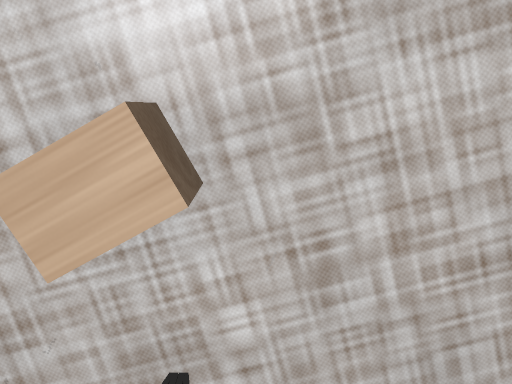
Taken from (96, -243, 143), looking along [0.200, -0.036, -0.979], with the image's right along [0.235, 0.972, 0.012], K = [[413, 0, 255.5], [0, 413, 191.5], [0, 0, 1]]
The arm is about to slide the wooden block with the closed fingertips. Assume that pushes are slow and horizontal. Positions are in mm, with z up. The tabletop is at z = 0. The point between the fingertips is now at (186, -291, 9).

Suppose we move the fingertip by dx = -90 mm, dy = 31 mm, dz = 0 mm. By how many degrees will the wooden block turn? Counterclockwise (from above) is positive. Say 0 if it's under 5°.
42

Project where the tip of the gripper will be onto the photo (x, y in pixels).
(195, 120)

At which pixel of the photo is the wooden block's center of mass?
(107, 184)

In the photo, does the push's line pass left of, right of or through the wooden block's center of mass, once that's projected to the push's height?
Right of it
